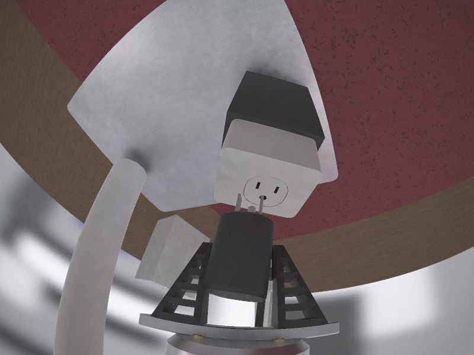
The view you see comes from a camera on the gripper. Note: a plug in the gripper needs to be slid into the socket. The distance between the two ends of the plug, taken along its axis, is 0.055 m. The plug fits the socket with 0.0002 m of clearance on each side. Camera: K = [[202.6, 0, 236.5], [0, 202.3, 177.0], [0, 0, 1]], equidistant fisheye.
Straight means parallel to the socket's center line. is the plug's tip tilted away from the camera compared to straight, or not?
no
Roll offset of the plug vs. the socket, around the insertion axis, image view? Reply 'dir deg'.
ccw 15
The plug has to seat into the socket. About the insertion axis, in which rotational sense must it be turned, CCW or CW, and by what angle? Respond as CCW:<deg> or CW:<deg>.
CW:15
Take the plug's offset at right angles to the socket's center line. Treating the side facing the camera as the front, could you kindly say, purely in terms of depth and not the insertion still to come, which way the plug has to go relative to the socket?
Toward the back
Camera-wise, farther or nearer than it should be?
Nearer
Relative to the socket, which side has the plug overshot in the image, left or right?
Left
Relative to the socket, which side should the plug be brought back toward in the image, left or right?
Right
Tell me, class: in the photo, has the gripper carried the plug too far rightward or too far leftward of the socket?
It has carried it too far leftward.
